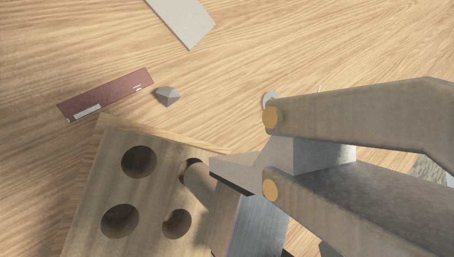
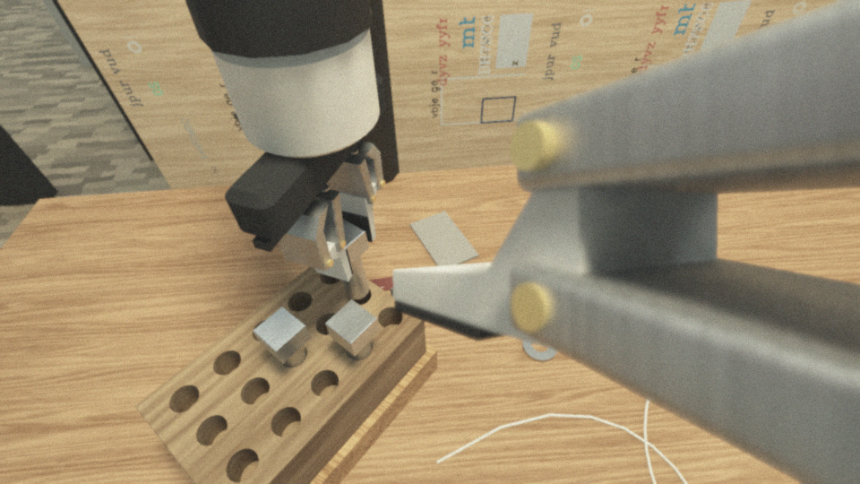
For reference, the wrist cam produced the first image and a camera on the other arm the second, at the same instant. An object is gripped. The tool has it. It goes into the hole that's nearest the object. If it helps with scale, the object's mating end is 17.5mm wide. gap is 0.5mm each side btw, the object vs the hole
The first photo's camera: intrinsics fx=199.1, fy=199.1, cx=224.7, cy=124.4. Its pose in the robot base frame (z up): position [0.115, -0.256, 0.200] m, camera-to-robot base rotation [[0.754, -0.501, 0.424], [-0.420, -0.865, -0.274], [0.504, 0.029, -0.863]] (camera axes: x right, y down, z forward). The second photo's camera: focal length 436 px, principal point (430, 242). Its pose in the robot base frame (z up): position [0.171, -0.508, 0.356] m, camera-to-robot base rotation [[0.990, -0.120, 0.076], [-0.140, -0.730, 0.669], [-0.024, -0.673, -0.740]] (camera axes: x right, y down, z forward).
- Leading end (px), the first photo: (198, 177)
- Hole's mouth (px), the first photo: (192, 172)
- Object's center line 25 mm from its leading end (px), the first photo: (215, 191)
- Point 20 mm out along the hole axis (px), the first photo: (205, 180)
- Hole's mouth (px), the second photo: (359, 295)
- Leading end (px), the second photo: (357, 289)
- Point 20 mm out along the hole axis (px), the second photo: (355, 279)
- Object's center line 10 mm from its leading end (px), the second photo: (355, 281)
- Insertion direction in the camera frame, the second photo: [0.02, 0.67, 0.74]
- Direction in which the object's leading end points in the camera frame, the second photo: [0.07, 0.67, 0.73]
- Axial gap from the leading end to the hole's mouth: 8 mm
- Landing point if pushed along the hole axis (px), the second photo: (359, 296)
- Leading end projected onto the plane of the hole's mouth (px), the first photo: (192, 173)
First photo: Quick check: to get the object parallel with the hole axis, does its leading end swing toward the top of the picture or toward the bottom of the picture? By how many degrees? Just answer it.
0.7° down
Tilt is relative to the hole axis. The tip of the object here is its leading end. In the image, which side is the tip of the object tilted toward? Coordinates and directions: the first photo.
Right
